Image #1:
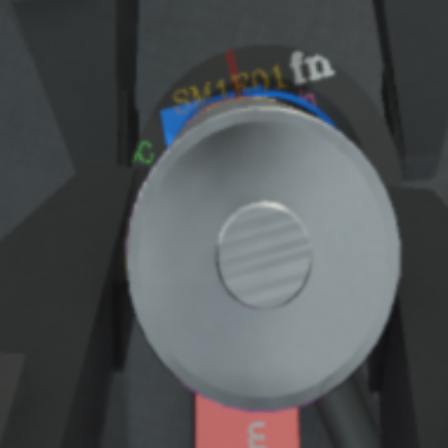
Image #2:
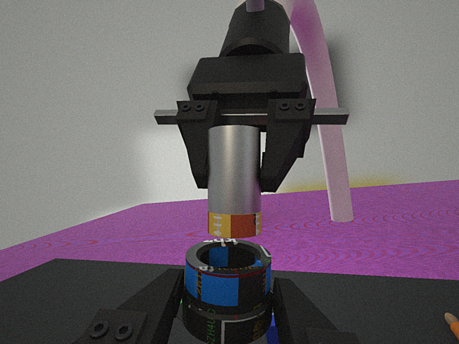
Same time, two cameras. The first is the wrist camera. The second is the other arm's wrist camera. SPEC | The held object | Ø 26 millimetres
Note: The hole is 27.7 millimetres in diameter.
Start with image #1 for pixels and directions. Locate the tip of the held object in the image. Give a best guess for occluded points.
(248, 193)
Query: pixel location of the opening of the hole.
(266, 185)
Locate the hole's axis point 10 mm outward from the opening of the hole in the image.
(266, 186)
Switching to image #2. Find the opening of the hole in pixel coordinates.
(228, 253)
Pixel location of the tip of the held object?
(234, 232)
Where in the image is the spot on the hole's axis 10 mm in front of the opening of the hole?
(229, 233)
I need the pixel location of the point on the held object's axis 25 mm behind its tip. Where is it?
(234, 180)
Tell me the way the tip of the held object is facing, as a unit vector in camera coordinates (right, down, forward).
[0.00, 1.00, -0.02]
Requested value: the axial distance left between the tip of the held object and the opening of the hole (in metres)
0.0105
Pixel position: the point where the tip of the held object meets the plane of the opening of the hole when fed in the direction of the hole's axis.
(233, 253)
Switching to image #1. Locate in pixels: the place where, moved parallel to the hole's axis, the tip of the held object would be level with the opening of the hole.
(249, 192)
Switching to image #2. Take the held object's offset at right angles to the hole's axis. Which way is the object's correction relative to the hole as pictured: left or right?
Left
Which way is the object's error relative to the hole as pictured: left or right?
Right
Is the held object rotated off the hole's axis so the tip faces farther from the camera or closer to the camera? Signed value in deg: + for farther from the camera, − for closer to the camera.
-5
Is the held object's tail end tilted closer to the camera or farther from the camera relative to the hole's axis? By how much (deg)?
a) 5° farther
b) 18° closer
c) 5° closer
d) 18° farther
a
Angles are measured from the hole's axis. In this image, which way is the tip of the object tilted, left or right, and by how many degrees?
Right, 2 degrees
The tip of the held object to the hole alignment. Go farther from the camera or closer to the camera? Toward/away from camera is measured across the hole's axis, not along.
closer
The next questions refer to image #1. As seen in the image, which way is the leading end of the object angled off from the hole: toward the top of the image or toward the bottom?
top
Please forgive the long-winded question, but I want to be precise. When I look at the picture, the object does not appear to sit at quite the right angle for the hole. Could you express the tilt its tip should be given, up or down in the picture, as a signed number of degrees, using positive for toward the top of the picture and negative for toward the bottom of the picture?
-5°
